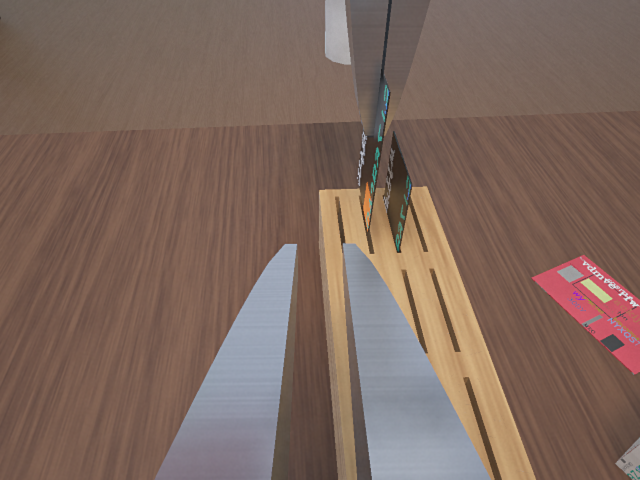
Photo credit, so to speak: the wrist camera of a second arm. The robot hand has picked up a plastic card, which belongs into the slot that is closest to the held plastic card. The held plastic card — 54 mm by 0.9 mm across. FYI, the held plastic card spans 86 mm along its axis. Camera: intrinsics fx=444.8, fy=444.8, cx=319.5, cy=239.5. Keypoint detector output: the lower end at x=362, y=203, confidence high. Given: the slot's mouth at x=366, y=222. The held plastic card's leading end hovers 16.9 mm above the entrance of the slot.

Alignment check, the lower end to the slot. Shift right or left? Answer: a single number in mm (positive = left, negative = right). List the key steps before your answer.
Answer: Lower end at x=362, y=203, slot at x=366, y=222
Gap along the axis ≈ 16.9 mm
Pushed straight in, it lands at x=360, y=223
Its miss has a component of 5.1 px left
Scale that way ≈ 1.53 px/mm
Offset = 5.1 / 1.53 = 3.3 mm
Final answer: -3.3
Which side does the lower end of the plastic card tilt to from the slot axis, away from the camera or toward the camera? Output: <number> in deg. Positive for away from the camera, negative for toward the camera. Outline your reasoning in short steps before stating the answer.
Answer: If it were straight, the plastic card would be seen about 50° from end-on
It's seen about 52° from end-on
Its top leans 52 - 50 = 2° away from the camera, so its lower end points toward the camera
Final answer: -2
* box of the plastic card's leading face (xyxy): [357, 179, 368, 230]
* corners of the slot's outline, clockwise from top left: x=358, y=195, x=362, y=195, x=374, y=253, x=369, y=253
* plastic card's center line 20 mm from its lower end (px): x=366, y=176
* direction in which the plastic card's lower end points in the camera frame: [-0.04, 0.72, 0.69]
